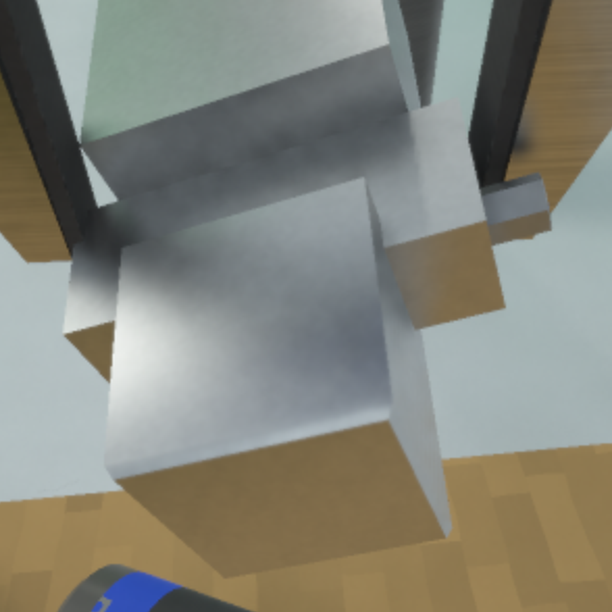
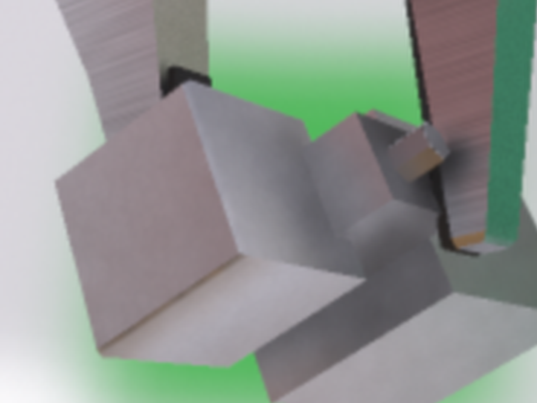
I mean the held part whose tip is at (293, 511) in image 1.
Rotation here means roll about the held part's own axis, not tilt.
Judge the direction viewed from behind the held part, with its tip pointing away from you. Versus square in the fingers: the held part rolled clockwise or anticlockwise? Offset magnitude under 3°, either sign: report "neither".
Clockwise
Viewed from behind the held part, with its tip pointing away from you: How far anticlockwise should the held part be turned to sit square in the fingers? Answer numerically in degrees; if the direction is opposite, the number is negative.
18
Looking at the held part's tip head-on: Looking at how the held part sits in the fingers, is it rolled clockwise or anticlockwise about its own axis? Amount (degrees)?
Anticlockwise, 18°
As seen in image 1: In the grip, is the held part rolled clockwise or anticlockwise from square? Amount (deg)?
Anticlockwise, 18°
